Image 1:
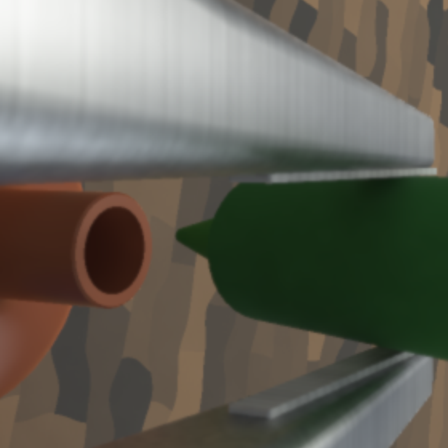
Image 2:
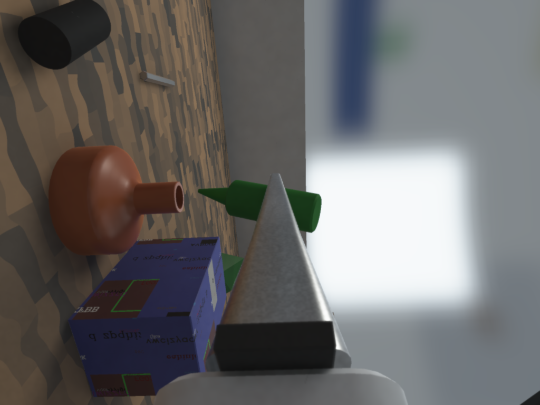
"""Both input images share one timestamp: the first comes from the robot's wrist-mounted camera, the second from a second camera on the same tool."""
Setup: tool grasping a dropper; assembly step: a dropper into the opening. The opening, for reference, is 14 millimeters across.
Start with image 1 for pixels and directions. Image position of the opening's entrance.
(115, 250)
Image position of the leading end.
(182, 235)
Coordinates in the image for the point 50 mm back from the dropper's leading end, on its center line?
(405, 262)
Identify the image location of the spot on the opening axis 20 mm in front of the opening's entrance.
(220, 256)
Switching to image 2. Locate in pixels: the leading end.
(198, 190)
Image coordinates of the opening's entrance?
(179, 197)
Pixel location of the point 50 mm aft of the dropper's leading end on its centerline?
(279, 206)
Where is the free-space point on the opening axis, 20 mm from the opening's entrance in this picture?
(213, 195)
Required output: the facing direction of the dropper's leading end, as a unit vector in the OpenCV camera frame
[-0.93, -0.18, 0.33]
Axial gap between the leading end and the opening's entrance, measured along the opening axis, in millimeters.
11.7 mm
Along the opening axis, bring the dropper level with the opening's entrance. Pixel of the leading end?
(179, 191)
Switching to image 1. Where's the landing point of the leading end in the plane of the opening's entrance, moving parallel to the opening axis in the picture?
(122, 232)
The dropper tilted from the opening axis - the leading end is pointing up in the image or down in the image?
Up
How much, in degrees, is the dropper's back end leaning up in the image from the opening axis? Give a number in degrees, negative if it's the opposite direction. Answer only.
-2
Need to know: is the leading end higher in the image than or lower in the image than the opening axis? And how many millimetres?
Higher, 2.9 mm
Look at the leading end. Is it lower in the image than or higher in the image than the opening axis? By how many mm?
Higher, 2.9 mm
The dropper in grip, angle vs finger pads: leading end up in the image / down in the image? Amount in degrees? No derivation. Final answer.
0 degrees
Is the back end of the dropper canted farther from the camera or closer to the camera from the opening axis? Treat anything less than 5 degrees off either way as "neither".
Closer
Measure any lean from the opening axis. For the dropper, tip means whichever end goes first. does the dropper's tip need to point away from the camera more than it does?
no
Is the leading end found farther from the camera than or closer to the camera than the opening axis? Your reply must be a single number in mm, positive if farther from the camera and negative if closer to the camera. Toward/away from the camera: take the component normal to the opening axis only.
1.3
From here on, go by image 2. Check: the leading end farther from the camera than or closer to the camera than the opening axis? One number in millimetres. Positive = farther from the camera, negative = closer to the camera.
-0.2
